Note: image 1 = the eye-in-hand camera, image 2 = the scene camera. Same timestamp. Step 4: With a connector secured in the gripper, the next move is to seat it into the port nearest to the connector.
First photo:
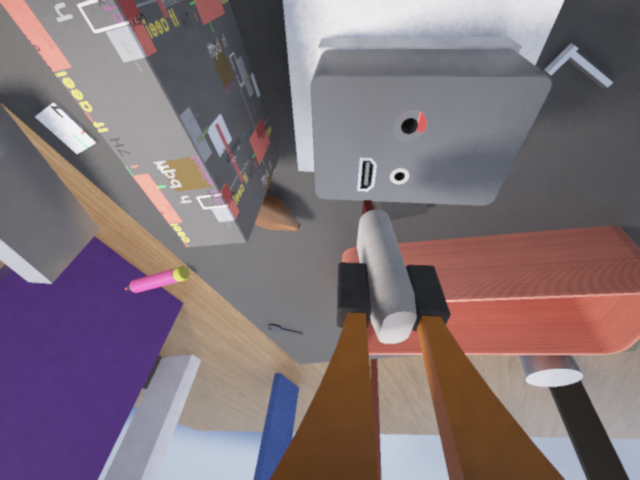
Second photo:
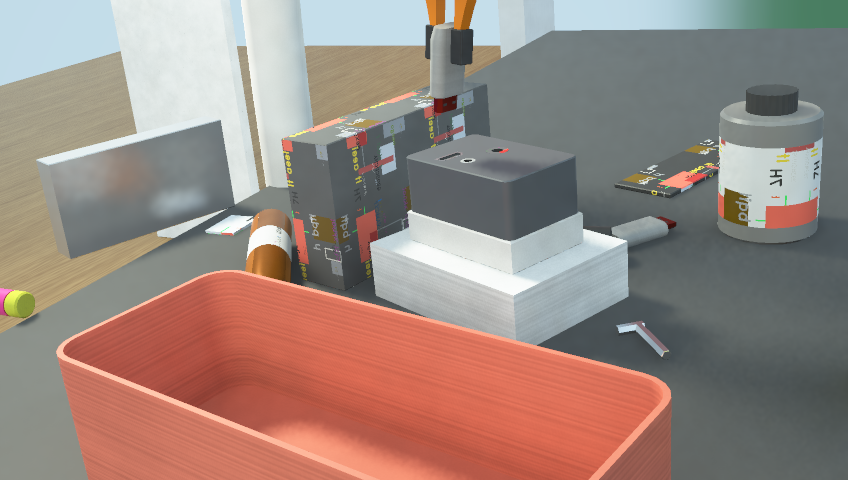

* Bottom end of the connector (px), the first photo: (367, 214)
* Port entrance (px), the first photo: (366, 175)
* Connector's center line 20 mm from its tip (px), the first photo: (378, 255)
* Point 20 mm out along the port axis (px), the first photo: (367, 205)
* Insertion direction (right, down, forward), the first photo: [0.10, -0.72, 0.69]
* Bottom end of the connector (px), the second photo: (446, 110)
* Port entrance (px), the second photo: (450, 156)
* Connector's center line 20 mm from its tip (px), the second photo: (447, 73)
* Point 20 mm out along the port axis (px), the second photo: (447, 120)
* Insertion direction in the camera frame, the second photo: [0.09, 0.93, 0.36]
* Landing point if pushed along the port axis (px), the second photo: (450, 156)
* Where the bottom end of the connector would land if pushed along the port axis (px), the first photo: (366, 175)

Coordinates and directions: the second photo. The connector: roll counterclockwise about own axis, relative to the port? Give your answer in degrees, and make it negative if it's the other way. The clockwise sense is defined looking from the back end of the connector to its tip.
-1

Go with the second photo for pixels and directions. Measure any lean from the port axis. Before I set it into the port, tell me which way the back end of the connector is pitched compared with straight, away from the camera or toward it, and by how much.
Toward the camera by 6°

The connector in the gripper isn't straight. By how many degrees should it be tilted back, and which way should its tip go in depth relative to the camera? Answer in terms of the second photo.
6°, tip toward the camera

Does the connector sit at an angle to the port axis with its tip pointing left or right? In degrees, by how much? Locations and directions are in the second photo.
Left, 6 deg

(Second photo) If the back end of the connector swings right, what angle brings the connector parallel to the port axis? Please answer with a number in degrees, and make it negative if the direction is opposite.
-6

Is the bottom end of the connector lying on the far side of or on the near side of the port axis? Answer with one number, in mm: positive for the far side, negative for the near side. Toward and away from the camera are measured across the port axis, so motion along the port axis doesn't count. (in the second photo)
0.0
